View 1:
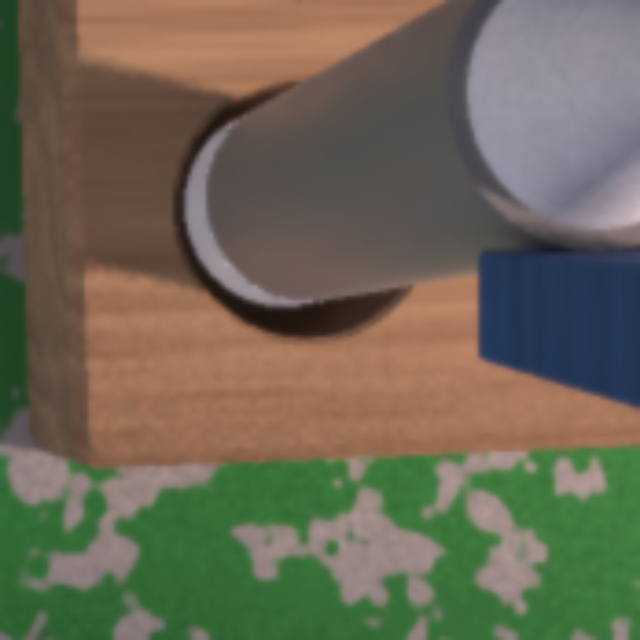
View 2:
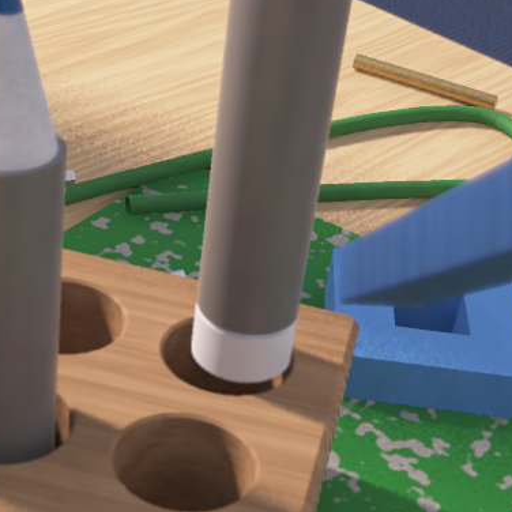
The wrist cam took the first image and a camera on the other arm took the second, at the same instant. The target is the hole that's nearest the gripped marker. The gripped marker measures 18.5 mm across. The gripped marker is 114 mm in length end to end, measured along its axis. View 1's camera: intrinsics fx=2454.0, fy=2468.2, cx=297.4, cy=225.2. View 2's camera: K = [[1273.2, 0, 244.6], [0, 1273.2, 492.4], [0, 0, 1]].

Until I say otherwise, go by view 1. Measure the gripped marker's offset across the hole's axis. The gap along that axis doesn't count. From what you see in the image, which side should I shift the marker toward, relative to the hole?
The right
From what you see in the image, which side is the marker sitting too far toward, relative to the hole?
The left
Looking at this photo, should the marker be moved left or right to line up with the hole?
It should be moved right.
